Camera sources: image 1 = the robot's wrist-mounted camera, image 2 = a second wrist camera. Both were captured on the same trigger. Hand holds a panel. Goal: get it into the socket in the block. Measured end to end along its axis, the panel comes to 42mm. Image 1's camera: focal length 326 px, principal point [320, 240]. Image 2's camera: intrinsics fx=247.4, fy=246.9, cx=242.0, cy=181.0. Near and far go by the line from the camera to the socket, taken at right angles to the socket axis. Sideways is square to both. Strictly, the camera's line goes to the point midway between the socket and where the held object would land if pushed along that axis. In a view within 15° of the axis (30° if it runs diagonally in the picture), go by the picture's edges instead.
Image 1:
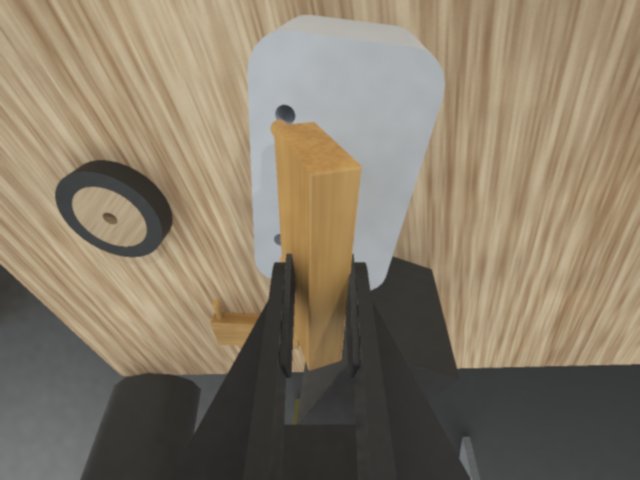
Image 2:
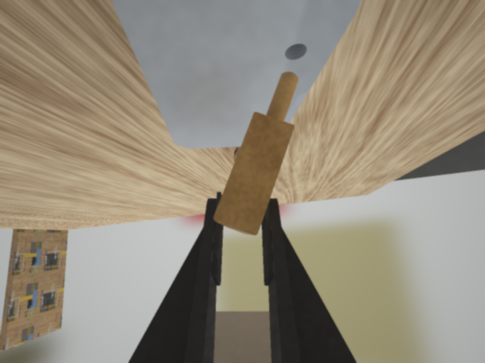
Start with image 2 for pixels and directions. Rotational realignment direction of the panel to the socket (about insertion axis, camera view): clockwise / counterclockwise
clockwise
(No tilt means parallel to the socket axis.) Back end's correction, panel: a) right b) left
a
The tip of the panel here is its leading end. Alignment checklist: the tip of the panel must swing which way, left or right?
left
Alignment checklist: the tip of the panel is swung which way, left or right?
right
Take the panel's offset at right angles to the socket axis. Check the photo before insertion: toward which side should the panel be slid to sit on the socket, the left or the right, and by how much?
The right, 0.8 mm
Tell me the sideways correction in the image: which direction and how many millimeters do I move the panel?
Right, 0.8 mm
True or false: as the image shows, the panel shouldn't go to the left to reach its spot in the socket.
True
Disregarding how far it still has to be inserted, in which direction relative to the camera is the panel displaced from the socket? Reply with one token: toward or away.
toward
